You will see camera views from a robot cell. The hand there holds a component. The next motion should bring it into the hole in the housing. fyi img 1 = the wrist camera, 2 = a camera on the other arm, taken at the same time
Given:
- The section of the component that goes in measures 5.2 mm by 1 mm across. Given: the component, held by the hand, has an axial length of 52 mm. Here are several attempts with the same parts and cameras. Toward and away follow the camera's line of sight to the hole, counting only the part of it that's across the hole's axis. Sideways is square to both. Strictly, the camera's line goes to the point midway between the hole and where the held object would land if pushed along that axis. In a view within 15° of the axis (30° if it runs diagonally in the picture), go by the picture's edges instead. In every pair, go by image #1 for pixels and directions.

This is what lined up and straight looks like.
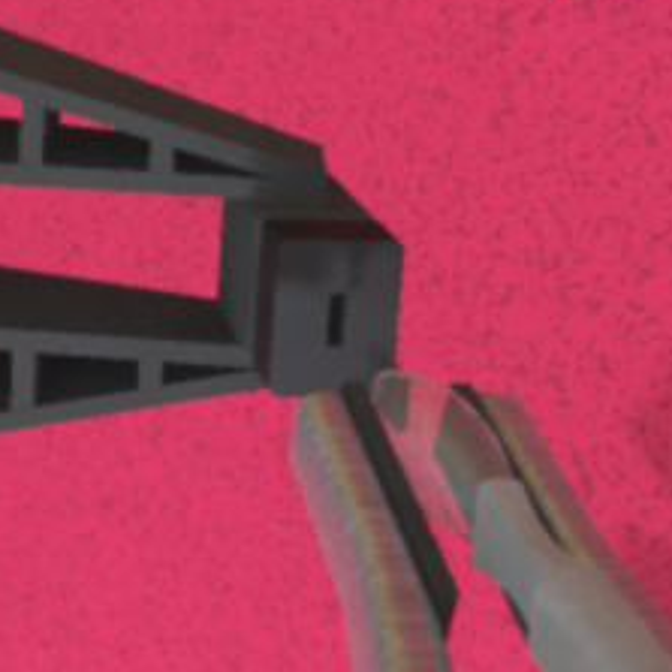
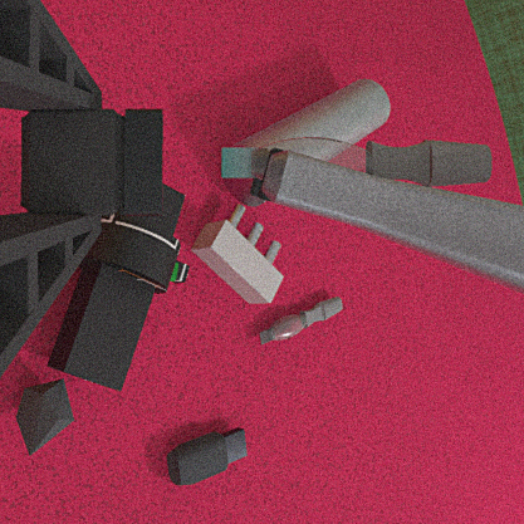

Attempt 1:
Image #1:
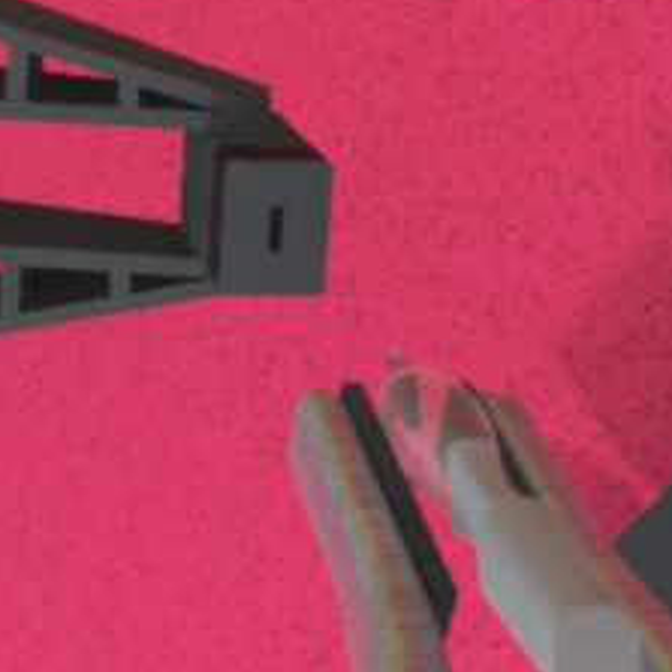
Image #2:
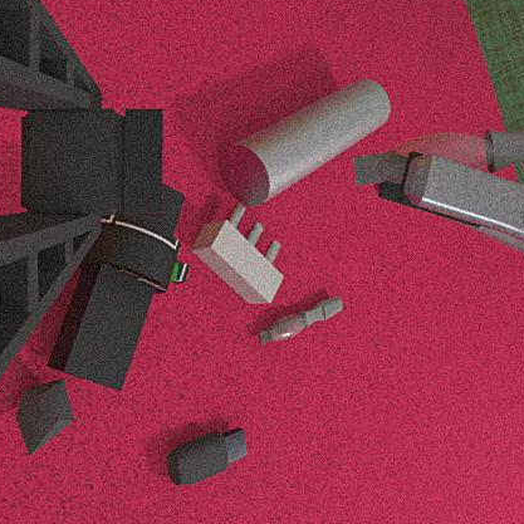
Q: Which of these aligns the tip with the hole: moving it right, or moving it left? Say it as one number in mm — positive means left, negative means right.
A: 1
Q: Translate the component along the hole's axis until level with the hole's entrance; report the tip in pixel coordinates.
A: (284, 240)

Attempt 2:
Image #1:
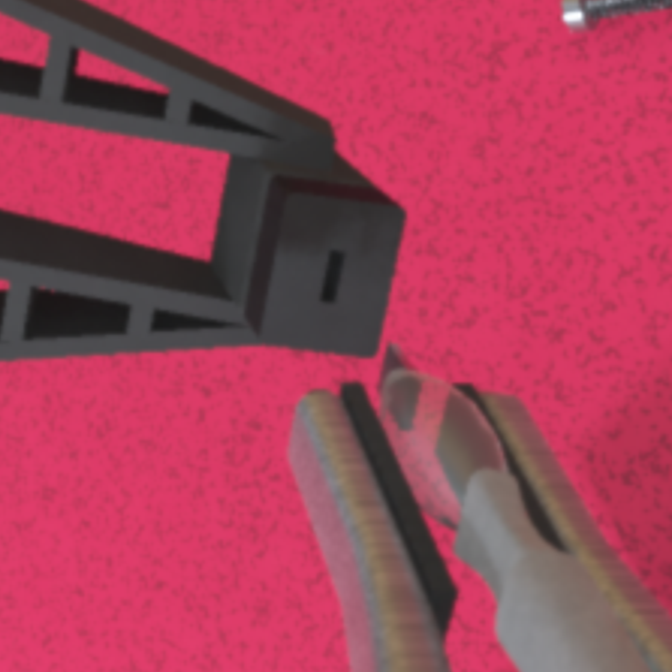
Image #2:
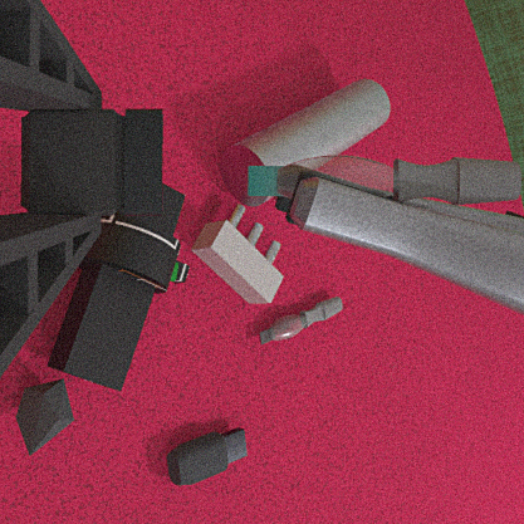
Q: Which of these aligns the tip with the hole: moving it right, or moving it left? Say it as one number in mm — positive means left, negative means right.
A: 0
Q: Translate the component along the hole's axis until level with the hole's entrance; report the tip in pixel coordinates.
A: (334, 304)

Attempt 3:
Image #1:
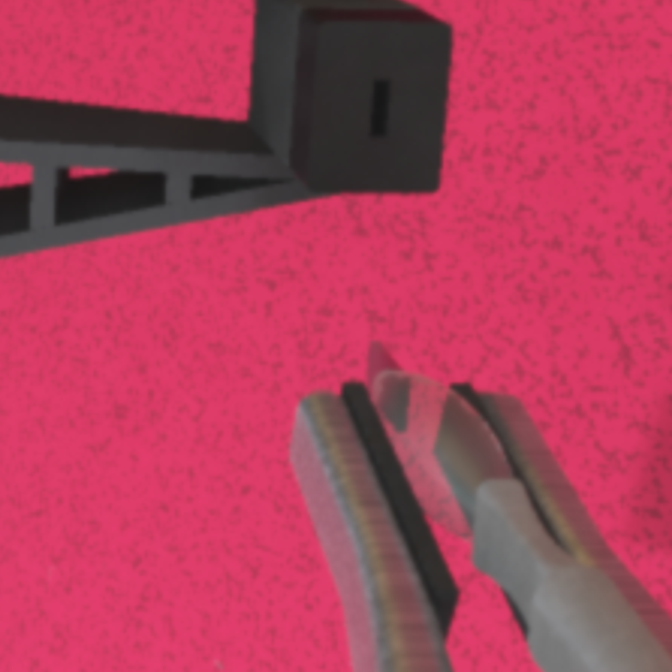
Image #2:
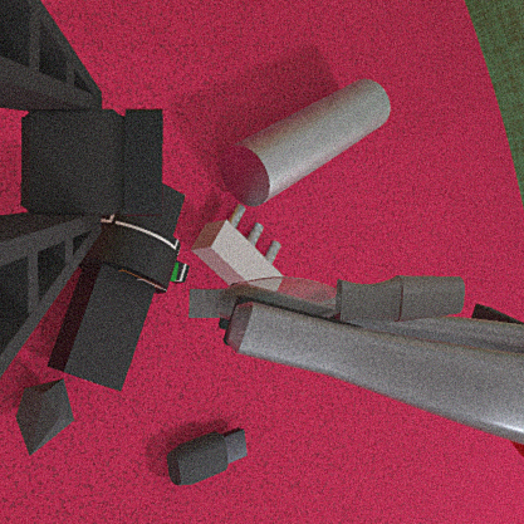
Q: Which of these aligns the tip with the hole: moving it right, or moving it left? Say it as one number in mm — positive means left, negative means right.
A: -1
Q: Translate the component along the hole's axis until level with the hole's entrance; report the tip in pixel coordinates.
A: (353, 341)

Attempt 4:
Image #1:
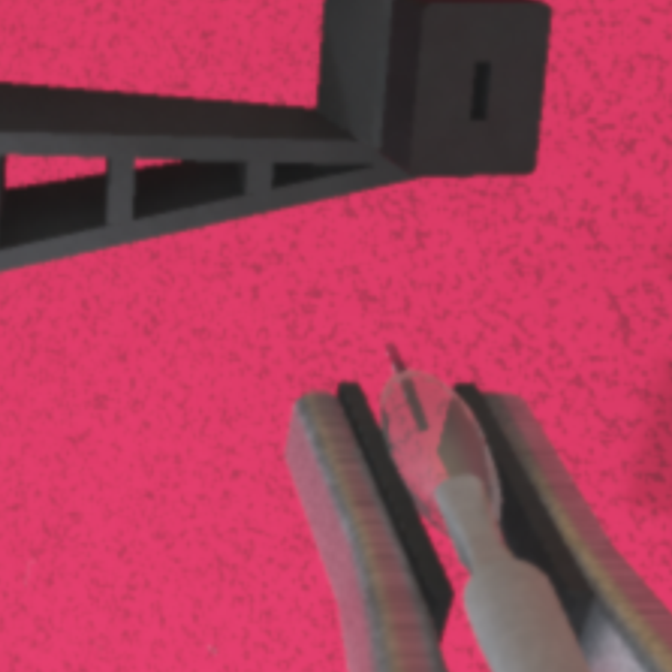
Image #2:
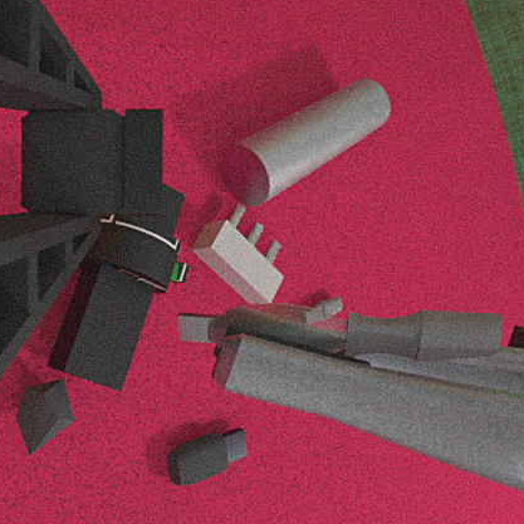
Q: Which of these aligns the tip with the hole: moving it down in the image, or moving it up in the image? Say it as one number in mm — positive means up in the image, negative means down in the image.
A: 27
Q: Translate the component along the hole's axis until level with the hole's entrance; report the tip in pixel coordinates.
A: (381, 350)

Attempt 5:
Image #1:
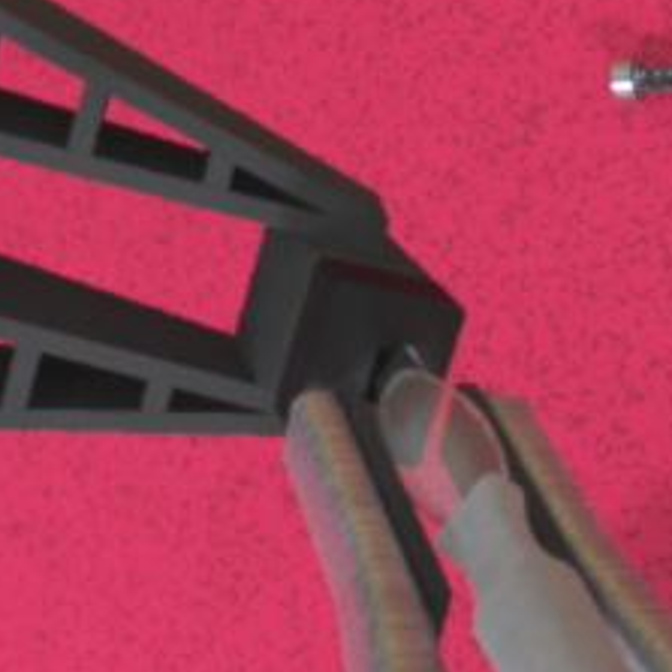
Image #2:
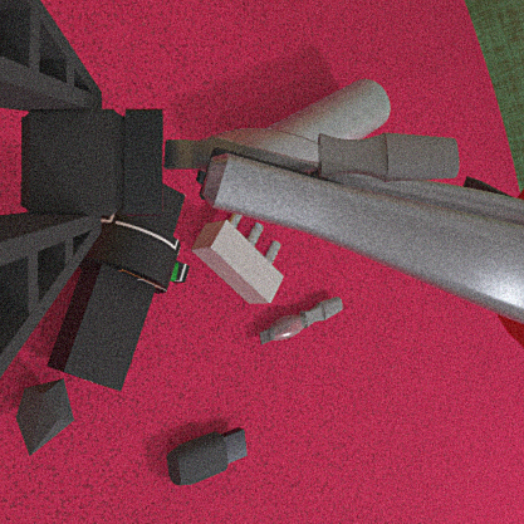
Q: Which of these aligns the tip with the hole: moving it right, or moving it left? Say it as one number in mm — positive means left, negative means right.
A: 2
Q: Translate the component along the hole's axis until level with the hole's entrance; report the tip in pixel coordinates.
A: (391, 364)
